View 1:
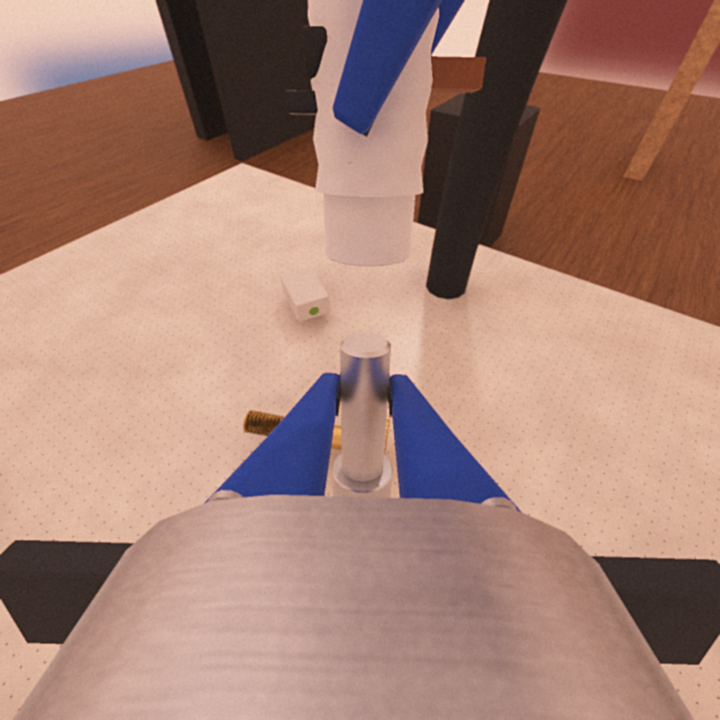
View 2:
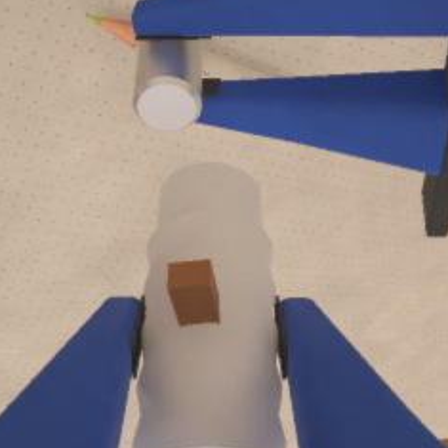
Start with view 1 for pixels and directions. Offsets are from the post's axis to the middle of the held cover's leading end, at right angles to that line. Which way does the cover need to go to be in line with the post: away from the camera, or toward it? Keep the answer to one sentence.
It needs to go away from the camera.
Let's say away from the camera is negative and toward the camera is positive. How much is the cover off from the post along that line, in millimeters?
+9.8 mm
